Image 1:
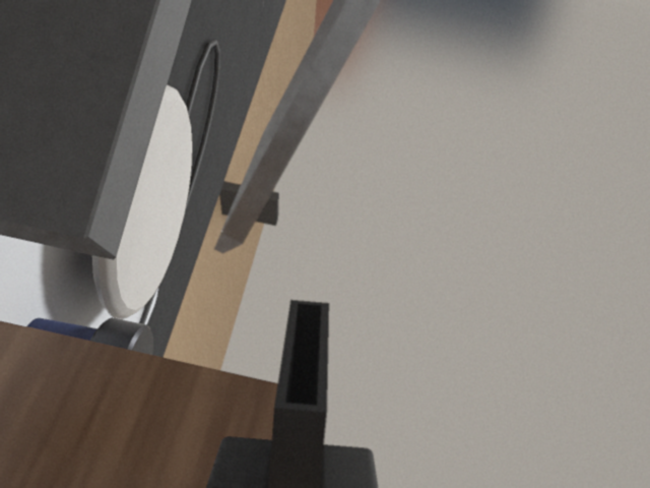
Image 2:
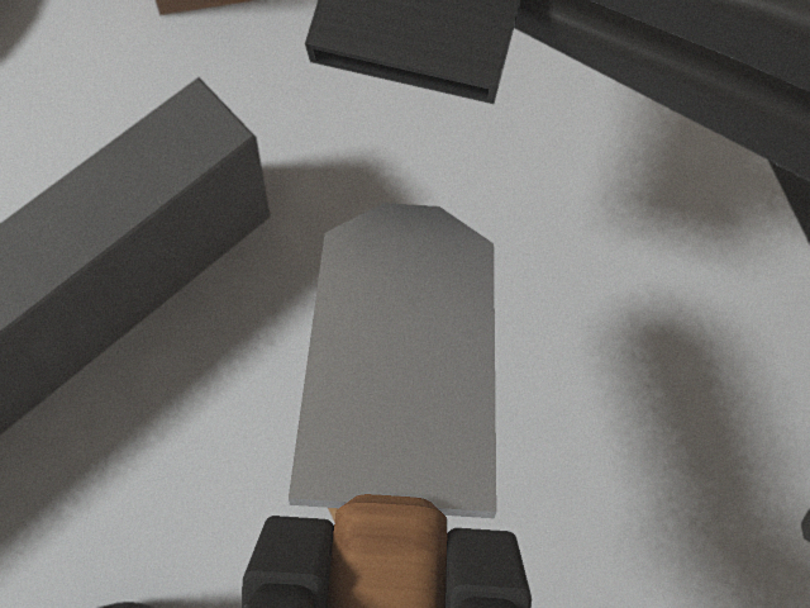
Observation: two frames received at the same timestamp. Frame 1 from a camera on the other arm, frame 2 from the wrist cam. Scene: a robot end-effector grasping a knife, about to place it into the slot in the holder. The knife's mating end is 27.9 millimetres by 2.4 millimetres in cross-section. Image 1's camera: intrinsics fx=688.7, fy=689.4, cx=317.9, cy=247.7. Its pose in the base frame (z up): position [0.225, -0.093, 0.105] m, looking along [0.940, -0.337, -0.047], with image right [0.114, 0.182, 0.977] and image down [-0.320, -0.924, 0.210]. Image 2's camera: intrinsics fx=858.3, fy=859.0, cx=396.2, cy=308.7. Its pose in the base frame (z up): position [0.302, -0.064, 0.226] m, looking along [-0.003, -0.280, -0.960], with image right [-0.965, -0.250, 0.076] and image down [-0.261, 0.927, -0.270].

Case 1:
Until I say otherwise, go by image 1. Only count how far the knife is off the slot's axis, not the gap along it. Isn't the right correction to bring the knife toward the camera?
No

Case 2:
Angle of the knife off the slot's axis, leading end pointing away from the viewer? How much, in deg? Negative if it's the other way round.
13.8

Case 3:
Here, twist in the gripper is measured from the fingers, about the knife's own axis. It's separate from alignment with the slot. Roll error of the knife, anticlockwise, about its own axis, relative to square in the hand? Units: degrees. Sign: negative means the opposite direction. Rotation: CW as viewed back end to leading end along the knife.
0.0

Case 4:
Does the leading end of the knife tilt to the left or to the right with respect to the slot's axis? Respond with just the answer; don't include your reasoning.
Left

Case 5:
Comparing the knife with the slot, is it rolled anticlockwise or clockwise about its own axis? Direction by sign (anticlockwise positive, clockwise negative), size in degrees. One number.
0.0
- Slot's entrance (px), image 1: (306, 347)
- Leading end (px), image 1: (226, 231)
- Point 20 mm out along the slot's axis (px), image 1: (317, 209)
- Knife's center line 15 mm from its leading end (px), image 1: (281, 130)
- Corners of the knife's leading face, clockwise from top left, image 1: (229, 211), (237, 215), (223, 253), (213, 249)
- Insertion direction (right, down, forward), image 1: [-0.08, 0.94, 0.33]
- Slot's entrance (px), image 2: (400, 74)
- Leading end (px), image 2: (411, 206)
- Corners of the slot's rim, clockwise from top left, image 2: (312, 49), (488, 89), (487, 99), (316, 60)
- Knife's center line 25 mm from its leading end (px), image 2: (403, 327)
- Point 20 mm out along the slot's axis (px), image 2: (368, 187)
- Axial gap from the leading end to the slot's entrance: 18 mm
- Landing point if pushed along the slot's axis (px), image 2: (437, 111)
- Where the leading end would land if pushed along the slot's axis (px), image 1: (221, 362)

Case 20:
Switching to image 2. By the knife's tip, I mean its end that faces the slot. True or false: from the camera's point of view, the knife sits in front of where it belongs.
False

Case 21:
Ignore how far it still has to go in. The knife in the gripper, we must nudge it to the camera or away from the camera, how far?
To the camera, 10 mm.

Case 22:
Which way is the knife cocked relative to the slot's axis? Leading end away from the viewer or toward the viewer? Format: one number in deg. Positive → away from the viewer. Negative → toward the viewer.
25.6

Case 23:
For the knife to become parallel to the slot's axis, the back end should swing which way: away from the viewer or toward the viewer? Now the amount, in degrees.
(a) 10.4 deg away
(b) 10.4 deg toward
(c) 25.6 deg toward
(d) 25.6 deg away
d
